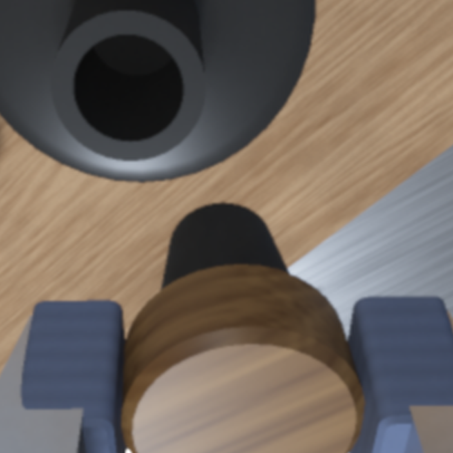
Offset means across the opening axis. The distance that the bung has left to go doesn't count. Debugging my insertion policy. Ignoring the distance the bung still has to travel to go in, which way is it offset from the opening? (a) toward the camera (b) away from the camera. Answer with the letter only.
b
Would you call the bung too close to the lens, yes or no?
No
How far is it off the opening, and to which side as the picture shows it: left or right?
11.8 mm to the right
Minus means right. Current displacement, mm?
-11.8 mm
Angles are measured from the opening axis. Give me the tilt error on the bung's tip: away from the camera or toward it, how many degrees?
Toward the camera, 2°
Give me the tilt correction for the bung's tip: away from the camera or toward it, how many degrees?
Away from the camera, 2°
